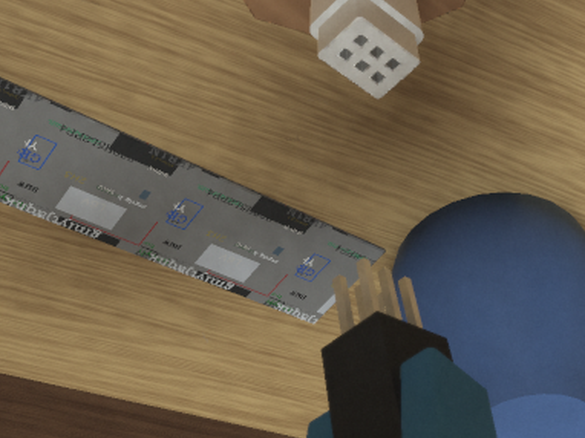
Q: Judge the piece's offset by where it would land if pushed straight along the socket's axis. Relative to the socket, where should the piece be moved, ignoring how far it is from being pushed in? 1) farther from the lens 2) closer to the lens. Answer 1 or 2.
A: 1

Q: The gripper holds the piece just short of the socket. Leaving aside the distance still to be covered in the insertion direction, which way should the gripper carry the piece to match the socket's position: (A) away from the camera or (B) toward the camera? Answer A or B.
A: A

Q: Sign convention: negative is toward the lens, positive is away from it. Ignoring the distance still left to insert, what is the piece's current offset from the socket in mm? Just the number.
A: -2.0

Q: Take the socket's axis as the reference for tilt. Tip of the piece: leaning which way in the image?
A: Left

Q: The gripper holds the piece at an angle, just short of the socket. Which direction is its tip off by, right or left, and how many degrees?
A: Left, 7 degrees

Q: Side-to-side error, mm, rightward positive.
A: -2.6 mm

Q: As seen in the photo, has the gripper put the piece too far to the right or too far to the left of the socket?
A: It has put it too far to the left.

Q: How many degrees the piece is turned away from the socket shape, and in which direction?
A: 4° clockwise

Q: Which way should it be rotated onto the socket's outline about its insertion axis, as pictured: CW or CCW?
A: CCW

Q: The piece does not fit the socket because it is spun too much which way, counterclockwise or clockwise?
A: clockwise

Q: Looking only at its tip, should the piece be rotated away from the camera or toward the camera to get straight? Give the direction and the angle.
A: Away from the camera, 9°
